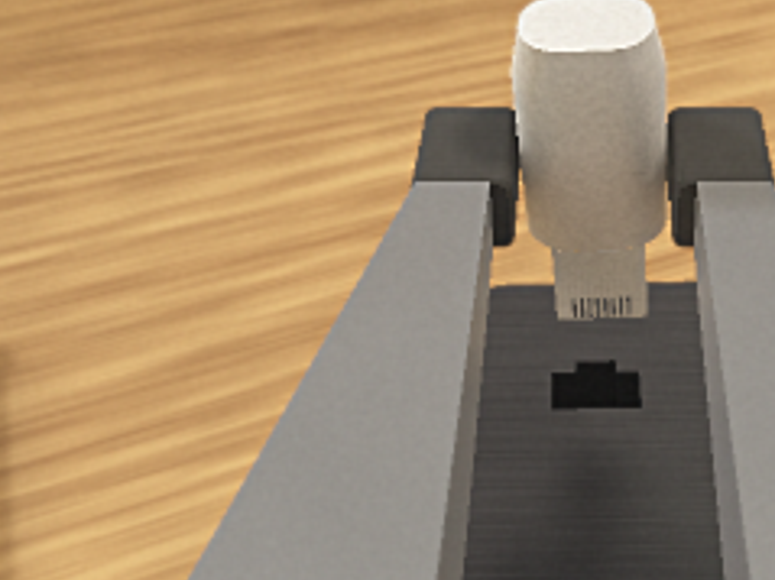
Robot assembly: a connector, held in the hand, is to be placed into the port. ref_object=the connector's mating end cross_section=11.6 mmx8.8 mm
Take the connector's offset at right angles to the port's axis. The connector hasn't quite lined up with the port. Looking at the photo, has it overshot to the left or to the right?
It has overshot to the right.
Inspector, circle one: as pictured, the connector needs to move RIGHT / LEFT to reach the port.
Left
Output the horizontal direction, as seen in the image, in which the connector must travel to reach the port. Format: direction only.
left
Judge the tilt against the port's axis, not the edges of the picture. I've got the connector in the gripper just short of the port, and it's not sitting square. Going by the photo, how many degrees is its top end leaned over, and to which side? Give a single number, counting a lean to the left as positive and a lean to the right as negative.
3°
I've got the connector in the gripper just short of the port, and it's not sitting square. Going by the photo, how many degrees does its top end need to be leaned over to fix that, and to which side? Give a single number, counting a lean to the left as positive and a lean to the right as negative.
-3°
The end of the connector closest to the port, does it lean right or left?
It leans right.
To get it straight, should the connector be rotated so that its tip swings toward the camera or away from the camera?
Toward the camera
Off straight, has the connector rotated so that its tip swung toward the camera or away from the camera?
Away from the camera
